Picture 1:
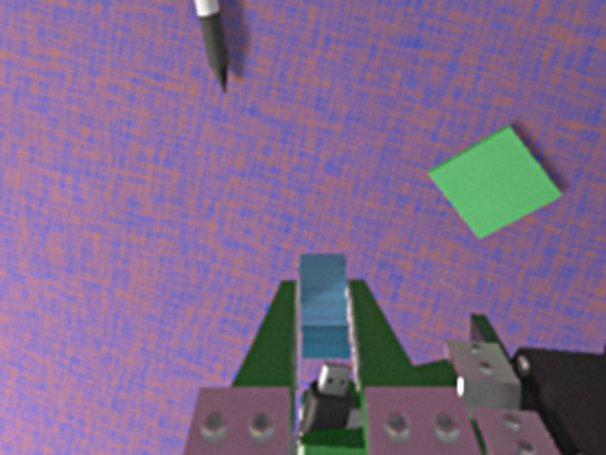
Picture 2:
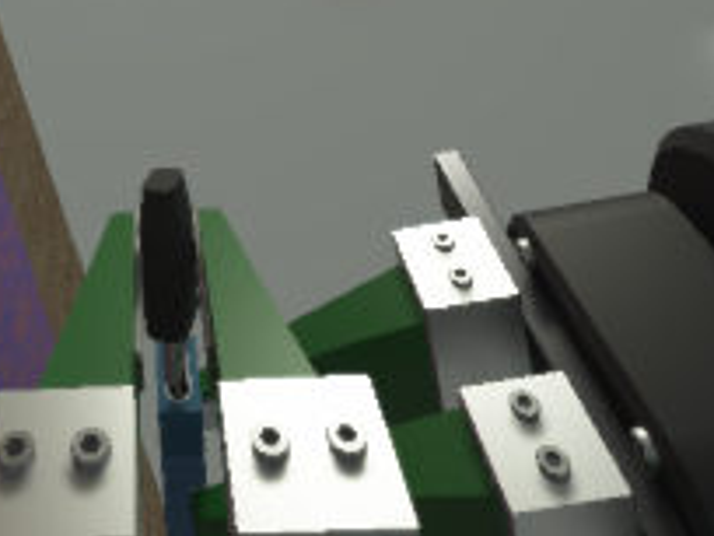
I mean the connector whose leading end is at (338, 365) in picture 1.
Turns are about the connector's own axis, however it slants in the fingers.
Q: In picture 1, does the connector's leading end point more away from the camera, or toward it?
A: toward
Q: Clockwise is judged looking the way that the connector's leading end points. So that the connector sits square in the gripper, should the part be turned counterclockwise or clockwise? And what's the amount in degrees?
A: counterclockwise, 15 degrees
